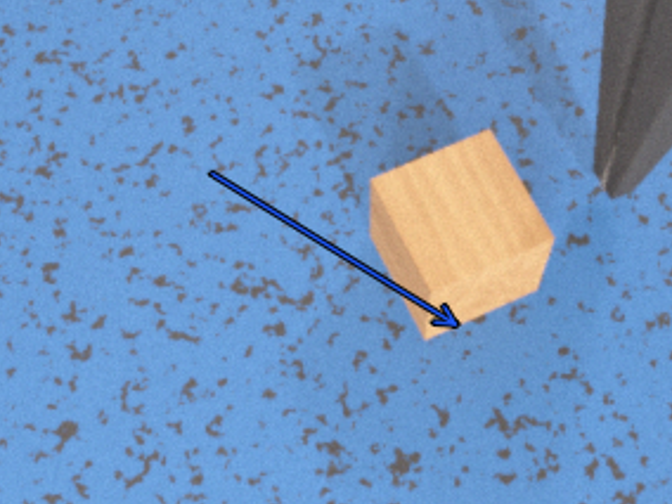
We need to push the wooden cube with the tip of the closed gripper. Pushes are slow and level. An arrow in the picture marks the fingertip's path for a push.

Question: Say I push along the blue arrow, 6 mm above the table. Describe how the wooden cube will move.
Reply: It slides, and turns counterclockwise by about 20° (seen from above).
